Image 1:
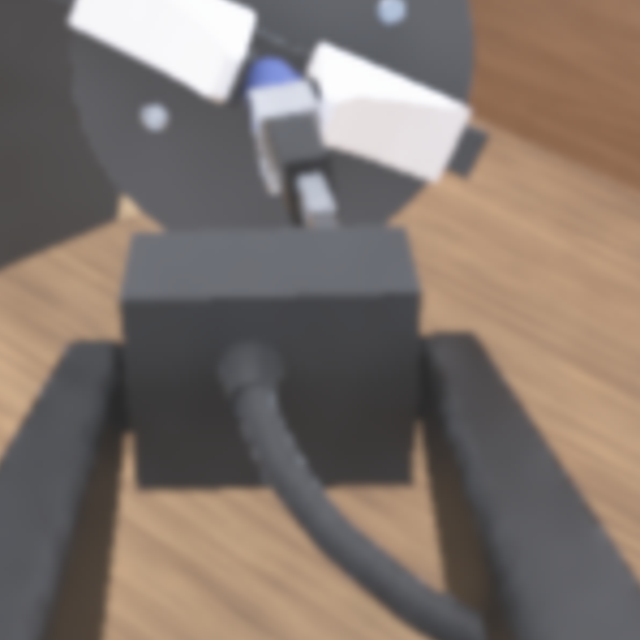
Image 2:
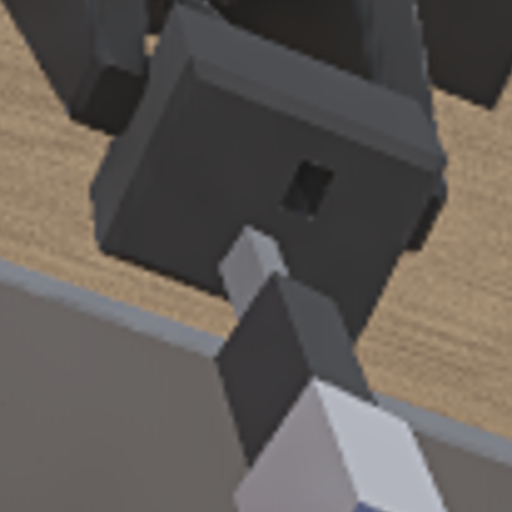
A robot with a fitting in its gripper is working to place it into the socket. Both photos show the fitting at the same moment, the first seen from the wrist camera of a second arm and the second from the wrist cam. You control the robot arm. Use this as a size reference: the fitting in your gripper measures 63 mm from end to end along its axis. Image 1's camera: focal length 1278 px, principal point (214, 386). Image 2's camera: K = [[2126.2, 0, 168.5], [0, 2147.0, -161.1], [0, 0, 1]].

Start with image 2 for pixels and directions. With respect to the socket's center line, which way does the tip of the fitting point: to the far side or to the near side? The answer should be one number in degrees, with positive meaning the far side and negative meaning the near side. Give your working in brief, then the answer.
If it were straight, the fitting would be seen about 26° from end-on
It's seen about 32° from end-on
Its rear end leans 32 - 26 = 6° to the far side, so its tip points to the near side
Answer: -6
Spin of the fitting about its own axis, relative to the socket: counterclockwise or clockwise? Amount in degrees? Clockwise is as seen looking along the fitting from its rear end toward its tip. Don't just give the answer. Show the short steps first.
Across its tip, its midline runs from (232, 272) to (259, 231)
Matched to the socket, that would run from (235, 273) to (257, 230)
So it's rolled about 7° clockwise
Answer: Clockwise, 7°
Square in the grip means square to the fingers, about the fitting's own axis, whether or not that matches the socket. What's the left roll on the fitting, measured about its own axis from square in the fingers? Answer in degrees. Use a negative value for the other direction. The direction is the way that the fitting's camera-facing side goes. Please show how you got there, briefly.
Across its tip, its midline runs from (232, 272) to (259, 231)
Square in the fingers, that would run from (245, 275) to (246, 229)
So it's rolled about 32° right
Answer: -32
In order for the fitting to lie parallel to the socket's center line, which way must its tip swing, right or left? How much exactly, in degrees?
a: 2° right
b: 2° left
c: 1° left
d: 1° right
a
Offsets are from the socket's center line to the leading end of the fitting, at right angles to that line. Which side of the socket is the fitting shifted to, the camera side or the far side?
The camera side, 4.8 mm.
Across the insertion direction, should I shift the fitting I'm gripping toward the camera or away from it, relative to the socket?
I should shift it away from the camera.
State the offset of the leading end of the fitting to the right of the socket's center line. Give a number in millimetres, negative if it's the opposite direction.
-6.8
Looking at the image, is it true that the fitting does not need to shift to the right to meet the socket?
No
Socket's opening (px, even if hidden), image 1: (251, 290)
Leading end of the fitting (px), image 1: (324, 226)
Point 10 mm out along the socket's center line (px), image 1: (251, 249)
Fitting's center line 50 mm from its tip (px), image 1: (277, 108)
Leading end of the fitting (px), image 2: (246, 252)
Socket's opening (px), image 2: (307, 189)
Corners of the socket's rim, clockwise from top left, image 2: (302, 160), (335, 173), (312, 219), (280, 206)
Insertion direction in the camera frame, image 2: [-0.09, -0.25, 0.96]
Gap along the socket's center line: 17.9 mm
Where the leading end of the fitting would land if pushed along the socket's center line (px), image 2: (222, 166)
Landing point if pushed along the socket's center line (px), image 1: (332, 296)
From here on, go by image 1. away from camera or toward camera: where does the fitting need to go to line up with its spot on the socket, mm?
toward camera, 1.2 mm
